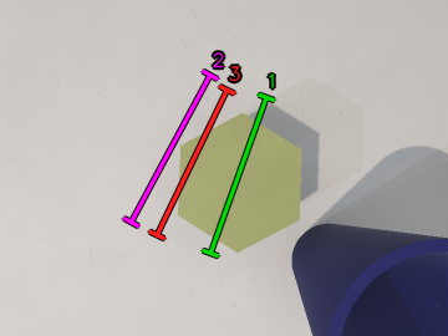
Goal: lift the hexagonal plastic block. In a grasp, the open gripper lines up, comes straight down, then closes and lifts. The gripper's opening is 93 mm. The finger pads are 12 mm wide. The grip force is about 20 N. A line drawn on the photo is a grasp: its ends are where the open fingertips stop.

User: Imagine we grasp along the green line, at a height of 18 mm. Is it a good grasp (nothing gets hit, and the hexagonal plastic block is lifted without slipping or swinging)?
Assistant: Yes.
